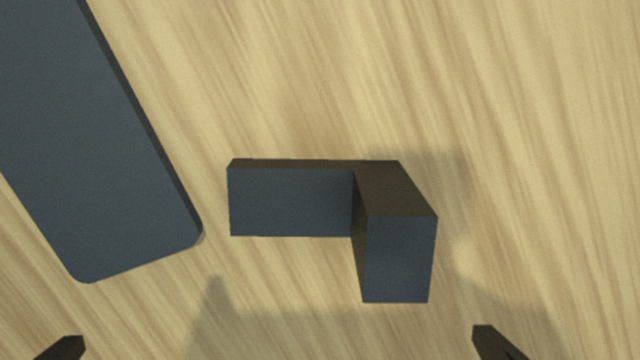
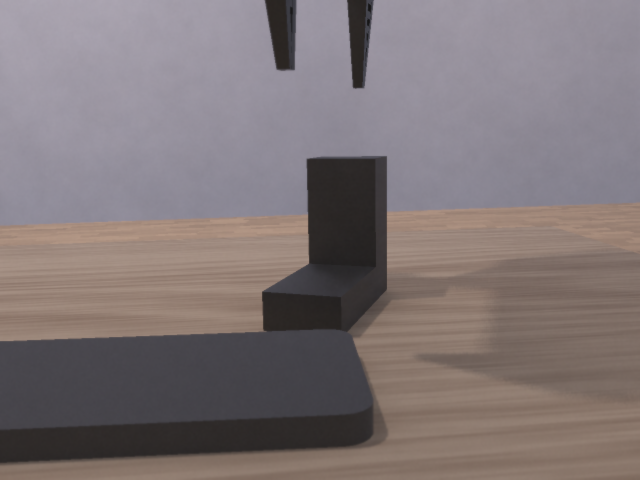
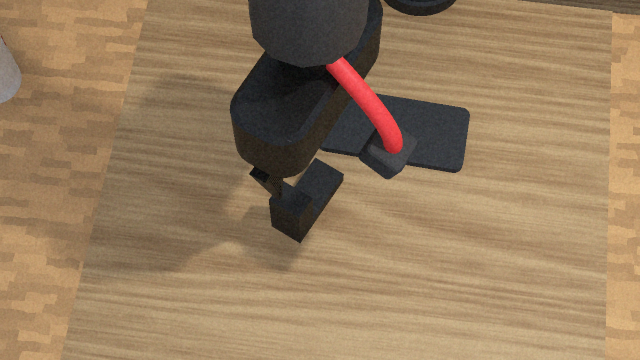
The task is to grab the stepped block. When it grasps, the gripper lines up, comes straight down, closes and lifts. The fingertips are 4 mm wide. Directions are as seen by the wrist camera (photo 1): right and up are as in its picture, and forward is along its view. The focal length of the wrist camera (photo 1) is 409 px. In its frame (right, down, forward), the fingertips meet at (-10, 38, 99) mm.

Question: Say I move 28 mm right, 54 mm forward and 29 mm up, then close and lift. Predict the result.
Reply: It's held firmly, and lifts cleanly.

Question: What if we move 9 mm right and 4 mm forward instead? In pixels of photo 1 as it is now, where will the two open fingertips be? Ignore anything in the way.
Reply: (128, 335) and (499, 325)

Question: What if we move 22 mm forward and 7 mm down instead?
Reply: (126, 335) and (444, 327)

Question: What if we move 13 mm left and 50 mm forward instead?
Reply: (127, 286) and (385, 280)

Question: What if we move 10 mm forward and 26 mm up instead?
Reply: (106, 228) and (457, 220)

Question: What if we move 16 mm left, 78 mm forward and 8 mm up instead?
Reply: (150, 252) and (367, 247)
